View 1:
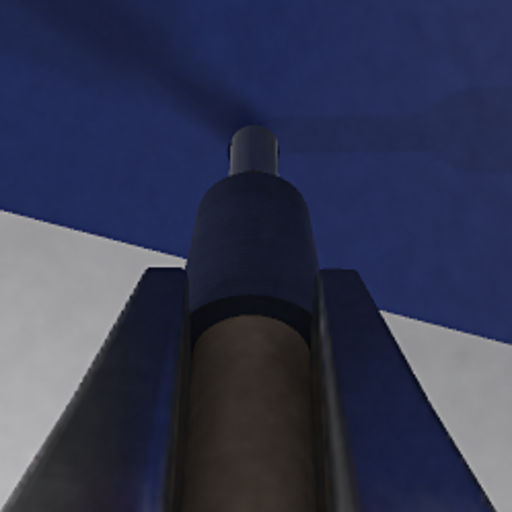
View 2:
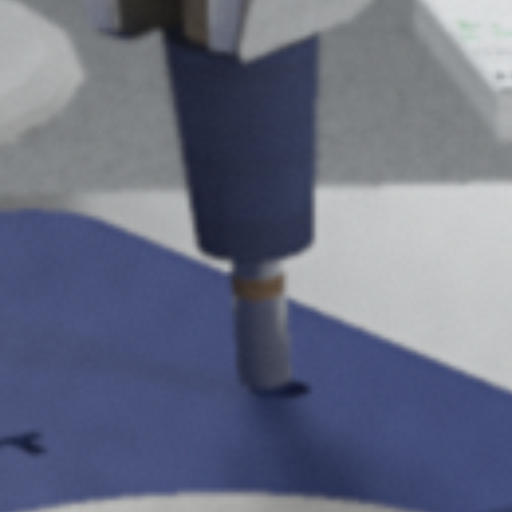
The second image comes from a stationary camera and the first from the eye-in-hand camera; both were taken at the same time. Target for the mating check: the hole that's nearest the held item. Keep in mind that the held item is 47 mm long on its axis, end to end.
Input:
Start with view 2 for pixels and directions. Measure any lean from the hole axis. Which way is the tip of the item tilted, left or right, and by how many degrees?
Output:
Right, 3 degrees
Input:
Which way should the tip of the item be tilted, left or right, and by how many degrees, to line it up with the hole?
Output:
Left, 3 degrees
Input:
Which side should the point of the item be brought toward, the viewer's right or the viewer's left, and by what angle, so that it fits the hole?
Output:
The viewer's left, 3°
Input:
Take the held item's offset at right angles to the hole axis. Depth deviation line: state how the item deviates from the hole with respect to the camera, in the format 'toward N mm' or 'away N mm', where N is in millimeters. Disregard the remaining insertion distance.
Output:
toward 1.4 mm
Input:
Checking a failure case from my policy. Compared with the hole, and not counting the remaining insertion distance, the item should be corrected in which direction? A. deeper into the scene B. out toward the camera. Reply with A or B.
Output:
A
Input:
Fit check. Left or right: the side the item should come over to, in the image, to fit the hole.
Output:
Right
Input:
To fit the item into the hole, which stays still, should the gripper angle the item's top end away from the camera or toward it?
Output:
Angle the top end 4 degrees away from the camera.
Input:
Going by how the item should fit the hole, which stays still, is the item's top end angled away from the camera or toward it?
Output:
The top end is angled 4 degrees toward the camera.
